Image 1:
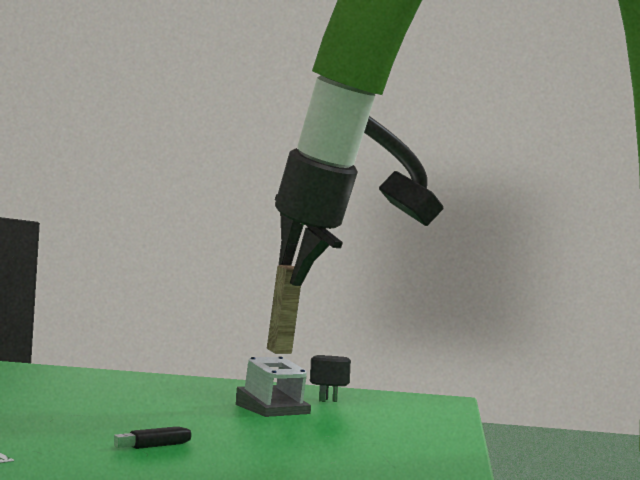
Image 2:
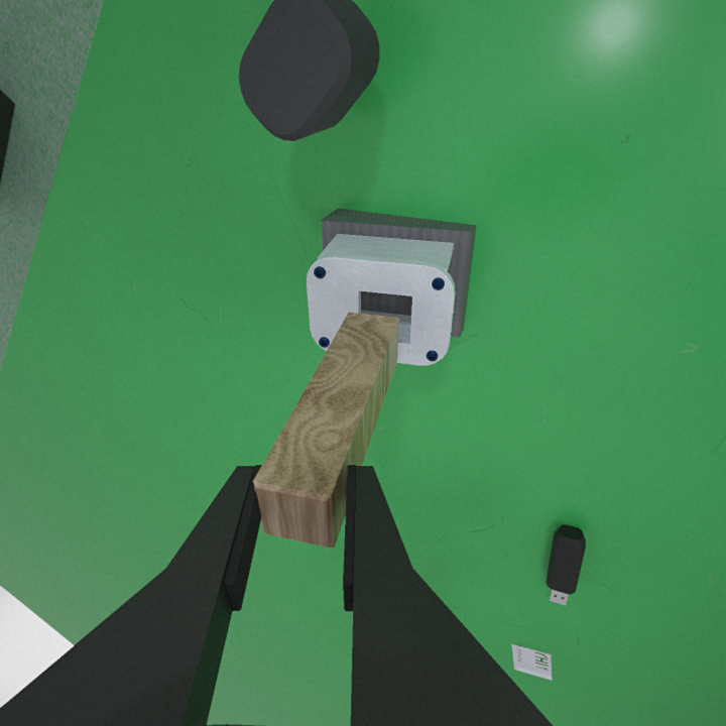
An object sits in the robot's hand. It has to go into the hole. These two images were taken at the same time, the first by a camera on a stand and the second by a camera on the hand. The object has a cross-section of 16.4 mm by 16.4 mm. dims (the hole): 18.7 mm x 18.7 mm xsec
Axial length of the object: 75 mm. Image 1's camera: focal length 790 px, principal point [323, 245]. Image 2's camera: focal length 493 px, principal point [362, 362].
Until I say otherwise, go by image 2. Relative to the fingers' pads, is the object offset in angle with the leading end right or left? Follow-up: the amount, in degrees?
13.7° right
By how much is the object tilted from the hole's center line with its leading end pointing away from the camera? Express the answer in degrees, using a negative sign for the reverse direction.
0.0
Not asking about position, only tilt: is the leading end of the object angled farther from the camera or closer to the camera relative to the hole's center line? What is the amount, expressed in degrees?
0.0°
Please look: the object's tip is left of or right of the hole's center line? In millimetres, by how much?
0.9 mm left
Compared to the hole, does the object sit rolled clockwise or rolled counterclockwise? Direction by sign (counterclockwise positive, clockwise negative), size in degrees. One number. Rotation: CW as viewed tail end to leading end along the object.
0.0
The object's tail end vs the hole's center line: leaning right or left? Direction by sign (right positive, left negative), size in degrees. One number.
0.0
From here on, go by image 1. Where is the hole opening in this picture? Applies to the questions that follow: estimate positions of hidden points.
[277, 365]
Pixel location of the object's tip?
[279, 351]
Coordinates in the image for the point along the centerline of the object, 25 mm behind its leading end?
[282, 323]
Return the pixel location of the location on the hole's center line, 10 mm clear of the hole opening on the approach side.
[279, 354]
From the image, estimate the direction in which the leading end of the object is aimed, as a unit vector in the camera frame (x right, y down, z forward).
[-0.13, 0.99, 0.11]
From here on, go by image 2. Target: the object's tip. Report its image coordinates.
[374, 335]
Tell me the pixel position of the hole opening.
[384, 317]
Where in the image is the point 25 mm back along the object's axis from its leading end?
[354, 379]
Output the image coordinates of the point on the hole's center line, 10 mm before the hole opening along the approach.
[378, 332]
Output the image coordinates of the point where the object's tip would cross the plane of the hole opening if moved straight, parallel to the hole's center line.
[381, 317]
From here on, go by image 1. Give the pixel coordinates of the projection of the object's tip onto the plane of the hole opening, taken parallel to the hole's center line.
[277, 365]
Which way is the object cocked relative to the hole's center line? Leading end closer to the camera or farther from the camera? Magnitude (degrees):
0.0°
